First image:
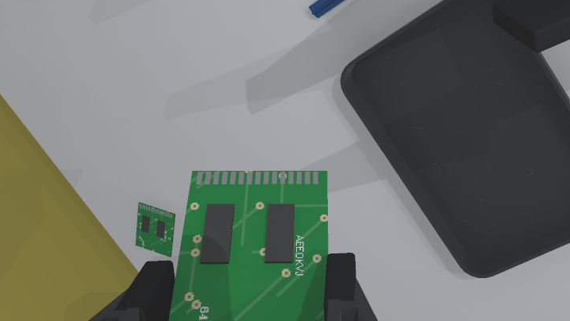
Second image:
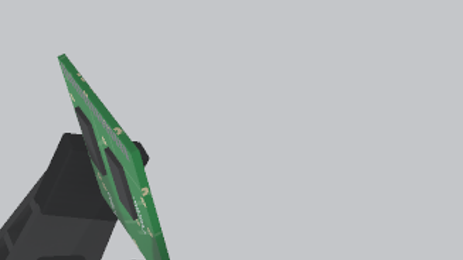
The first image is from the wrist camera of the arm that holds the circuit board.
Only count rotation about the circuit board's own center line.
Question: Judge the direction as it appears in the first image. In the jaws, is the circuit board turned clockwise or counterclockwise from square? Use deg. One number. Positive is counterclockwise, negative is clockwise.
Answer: -4.8
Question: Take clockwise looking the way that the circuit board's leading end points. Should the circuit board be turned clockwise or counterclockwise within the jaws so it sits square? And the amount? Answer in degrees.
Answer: counterclockwise, 4.8 degrees
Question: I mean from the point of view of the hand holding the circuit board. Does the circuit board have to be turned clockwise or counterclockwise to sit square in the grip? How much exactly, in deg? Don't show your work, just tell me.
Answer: counterclockwise, 4.8 degrees
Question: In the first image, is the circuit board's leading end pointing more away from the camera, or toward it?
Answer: away
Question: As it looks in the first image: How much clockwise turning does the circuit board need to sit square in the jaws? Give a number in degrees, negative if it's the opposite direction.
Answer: -4.8
